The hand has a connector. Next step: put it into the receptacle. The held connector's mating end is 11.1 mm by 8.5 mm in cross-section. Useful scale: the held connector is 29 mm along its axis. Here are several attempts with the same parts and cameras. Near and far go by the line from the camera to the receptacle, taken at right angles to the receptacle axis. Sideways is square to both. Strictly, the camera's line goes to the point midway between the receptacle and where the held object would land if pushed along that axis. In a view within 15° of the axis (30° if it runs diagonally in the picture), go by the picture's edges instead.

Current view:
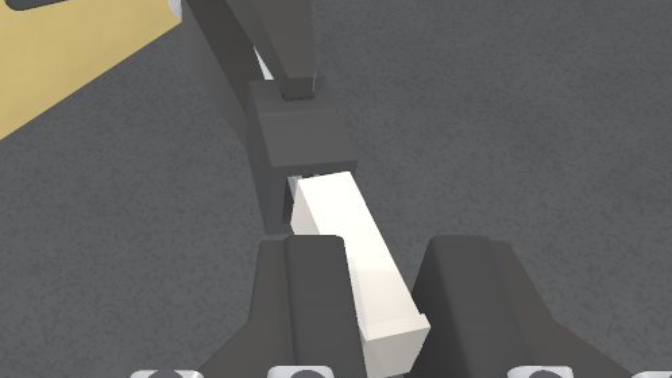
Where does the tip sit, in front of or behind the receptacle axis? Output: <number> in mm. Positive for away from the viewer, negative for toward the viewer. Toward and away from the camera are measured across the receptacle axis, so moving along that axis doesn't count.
-5.5

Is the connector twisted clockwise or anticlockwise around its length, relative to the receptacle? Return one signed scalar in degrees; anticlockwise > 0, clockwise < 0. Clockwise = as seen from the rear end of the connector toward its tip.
0

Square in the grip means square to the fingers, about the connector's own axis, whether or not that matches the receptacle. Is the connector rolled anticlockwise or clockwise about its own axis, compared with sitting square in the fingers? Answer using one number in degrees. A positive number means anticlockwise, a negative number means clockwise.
-1

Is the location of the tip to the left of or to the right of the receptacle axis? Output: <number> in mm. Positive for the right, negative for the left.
1.4

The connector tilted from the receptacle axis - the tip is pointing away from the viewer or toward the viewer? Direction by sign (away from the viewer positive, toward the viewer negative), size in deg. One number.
-5
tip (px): [318, 197]

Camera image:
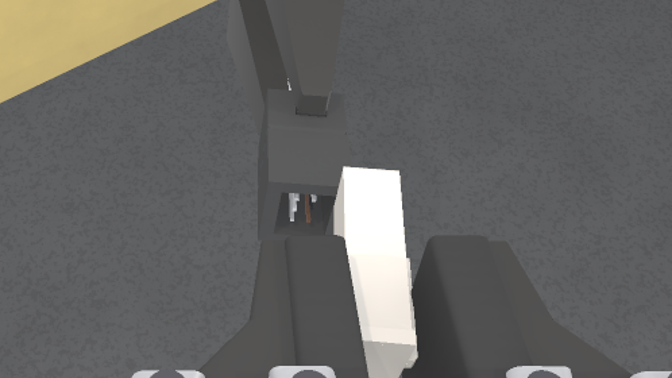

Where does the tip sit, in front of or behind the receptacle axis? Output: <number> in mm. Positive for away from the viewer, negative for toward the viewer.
-10.4

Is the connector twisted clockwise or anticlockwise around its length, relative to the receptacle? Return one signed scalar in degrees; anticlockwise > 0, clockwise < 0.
3

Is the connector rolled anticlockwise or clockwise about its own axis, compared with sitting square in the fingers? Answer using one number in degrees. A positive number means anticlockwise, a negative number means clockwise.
0

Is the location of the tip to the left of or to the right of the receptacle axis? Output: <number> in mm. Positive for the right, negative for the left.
10.5

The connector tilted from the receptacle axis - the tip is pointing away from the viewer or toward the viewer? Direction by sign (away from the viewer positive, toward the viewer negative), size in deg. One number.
-4
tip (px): [365, 188]

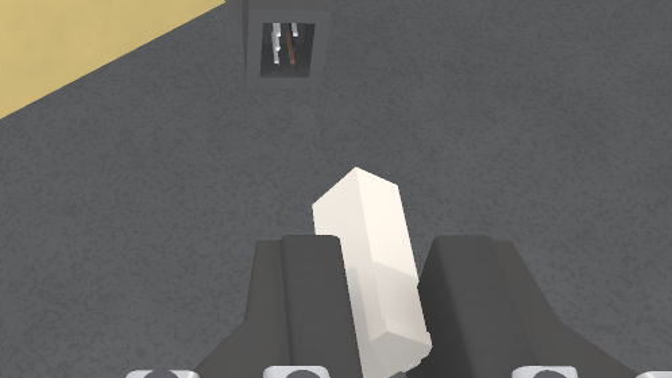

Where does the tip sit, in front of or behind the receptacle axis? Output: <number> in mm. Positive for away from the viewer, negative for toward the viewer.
10.3

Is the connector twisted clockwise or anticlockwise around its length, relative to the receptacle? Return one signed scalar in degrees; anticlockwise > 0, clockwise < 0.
-31

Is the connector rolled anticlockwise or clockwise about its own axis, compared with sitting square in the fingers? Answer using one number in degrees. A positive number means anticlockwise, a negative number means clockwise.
-31

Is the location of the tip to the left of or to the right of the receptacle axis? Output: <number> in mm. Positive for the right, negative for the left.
7.1

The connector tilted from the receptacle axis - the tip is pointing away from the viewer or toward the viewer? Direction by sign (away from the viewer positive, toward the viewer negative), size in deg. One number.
-5
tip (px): [353, 193]

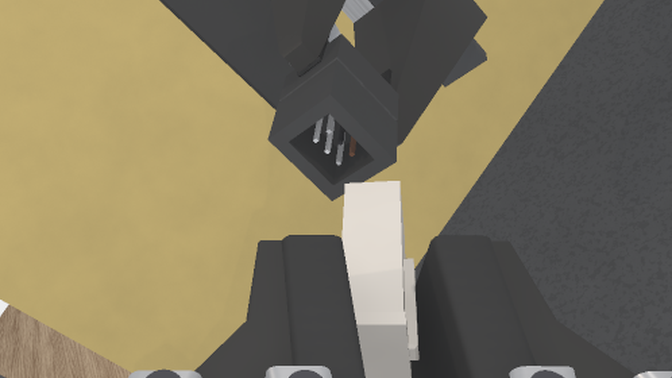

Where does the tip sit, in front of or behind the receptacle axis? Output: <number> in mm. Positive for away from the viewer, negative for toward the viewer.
3.9

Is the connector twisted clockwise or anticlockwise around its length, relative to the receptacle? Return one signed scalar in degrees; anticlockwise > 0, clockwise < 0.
-34

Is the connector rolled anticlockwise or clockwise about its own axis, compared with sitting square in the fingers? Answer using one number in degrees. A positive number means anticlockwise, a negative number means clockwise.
14

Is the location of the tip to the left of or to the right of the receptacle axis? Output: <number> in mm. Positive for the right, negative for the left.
8.2

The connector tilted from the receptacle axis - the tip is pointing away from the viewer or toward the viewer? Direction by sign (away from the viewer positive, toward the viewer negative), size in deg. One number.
-4
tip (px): [375, 206]

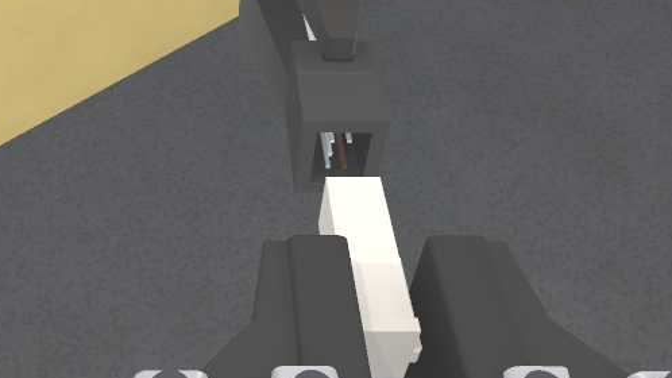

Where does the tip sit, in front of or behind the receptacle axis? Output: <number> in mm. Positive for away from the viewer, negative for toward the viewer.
0.0

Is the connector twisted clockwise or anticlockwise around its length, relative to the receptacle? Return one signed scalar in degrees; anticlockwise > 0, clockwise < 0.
0

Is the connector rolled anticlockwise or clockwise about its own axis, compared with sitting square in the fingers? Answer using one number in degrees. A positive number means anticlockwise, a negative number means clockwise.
0

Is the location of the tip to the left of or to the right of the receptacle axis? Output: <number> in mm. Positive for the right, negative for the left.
0.0

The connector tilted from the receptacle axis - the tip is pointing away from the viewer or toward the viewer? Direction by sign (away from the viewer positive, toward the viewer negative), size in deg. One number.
0
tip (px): [347, 199]

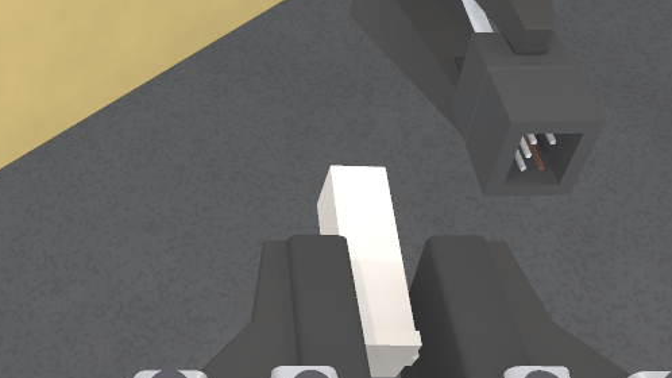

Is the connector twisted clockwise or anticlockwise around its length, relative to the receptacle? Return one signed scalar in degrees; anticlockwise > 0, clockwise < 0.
-5

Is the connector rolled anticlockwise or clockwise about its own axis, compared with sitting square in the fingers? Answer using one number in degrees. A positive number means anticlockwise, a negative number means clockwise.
-3

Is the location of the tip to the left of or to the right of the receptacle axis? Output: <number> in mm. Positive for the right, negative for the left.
-29.1

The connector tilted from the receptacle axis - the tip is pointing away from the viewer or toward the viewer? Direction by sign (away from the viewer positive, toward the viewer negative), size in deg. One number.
-9
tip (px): [349, 184]
